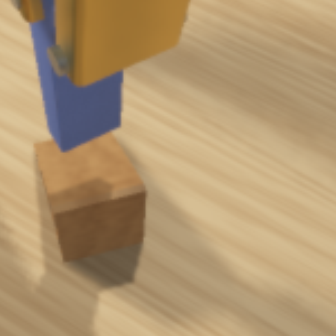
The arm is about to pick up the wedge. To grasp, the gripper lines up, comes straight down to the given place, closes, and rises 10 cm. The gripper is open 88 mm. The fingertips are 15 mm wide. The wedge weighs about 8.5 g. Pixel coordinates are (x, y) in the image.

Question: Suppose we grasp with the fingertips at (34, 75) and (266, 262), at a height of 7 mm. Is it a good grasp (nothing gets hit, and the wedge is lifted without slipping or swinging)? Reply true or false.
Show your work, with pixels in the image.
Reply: Way in: clear.
The fingers overlap it by 12 mm from their tips.
They meet a corner or a slope.
That's too steep for friction to hold.
Answer: false
